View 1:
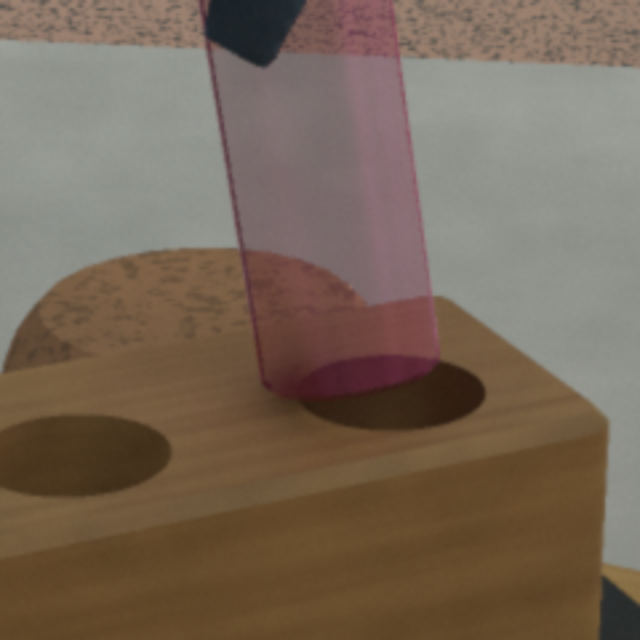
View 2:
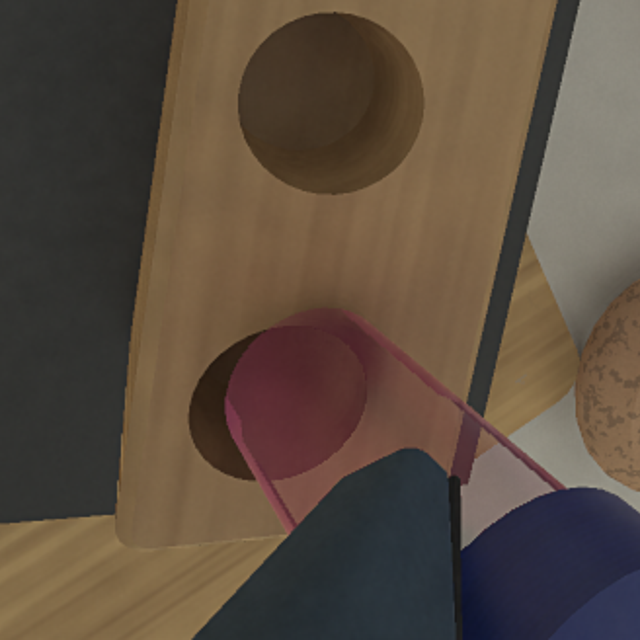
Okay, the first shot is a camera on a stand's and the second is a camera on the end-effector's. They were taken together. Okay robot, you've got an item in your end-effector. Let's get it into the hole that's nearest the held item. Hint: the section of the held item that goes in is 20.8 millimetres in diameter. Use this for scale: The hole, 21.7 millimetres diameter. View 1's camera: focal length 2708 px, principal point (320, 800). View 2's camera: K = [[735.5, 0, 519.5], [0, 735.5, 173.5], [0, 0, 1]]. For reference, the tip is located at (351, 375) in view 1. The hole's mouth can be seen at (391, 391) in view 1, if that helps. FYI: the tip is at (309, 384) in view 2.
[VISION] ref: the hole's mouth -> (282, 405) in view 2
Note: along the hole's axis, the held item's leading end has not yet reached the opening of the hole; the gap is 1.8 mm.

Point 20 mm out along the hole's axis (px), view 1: (391, 224)
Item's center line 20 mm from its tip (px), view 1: (325, 202)
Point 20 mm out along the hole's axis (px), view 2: (309, 506)
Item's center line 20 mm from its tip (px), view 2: (377, 464)
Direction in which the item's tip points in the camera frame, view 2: [-0.58, -0.19, 0.79]
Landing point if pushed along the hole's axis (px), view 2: (307, 377)
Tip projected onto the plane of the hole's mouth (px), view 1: (351, 390)
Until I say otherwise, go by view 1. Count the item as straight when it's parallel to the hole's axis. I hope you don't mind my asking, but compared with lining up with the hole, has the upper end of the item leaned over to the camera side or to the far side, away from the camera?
Far side
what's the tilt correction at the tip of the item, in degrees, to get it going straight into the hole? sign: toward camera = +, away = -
-7°
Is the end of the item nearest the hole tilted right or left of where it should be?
right
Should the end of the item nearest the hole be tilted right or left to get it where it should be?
left
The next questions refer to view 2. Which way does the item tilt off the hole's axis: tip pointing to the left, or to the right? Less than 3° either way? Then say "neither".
Left
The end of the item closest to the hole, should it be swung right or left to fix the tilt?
It should be swung right.
